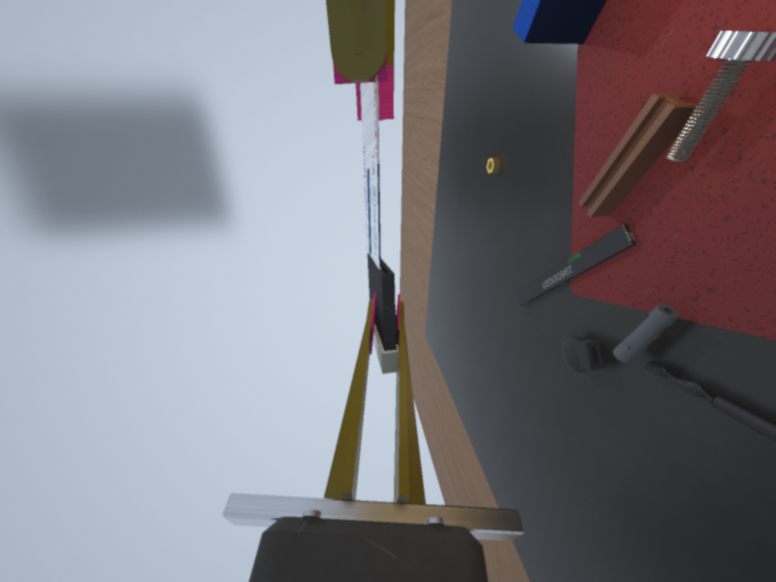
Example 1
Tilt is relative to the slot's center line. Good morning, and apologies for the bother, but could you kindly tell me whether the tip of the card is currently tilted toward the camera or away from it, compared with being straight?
Away

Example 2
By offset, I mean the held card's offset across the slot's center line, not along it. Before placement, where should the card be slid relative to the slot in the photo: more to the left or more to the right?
It should be slid more to the right.
